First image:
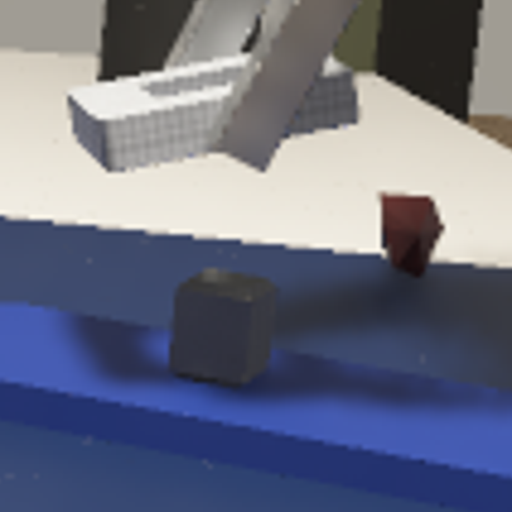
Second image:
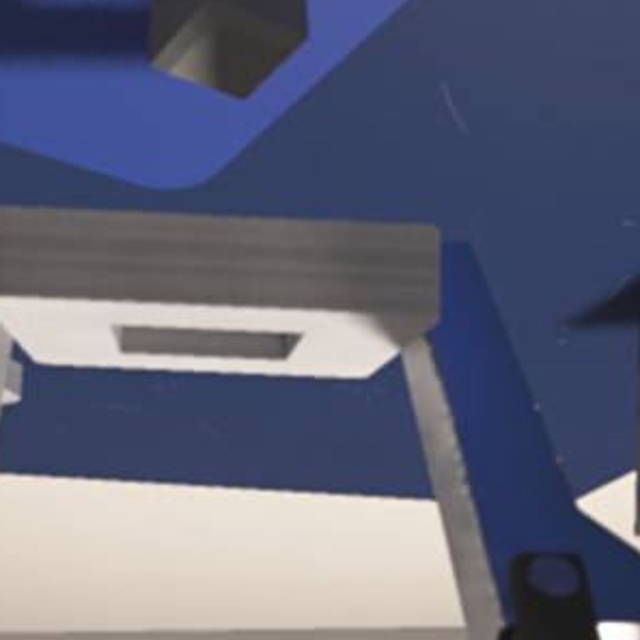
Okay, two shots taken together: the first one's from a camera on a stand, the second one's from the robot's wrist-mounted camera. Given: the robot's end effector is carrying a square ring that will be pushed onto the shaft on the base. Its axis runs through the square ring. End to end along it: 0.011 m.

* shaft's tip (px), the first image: [227, 278]
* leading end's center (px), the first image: [212, 130]
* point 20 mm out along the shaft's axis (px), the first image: [237, 186]
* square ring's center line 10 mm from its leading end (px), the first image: [204, 84]
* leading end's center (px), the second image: [208, 266]
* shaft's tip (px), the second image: [228, 62]
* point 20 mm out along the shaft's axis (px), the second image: [232, 177]
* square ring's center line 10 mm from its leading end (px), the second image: [205, 338]
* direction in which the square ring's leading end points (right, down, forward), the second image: [0.04, -0.98, 0.21]
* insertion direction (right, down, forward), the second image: [-0.01, -0.89, 0.46]
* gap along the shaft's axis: 30.9 mm
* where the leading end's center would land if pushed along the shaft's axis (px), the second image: [205, 87]
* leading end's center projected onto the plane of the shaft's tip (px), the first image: [198, 273]
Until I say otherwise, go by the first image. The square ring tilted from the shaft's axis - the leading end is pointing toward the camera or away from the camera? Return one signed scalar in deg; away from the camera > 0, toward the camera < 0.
1
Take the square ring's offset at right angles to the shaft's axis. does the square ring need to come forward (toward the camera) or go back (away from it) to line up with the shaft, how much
forward, 2.0 mm
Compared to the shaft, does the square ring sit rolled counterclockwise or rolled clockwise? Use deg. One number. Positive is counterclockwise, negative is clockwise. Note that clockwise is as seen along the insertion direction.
30
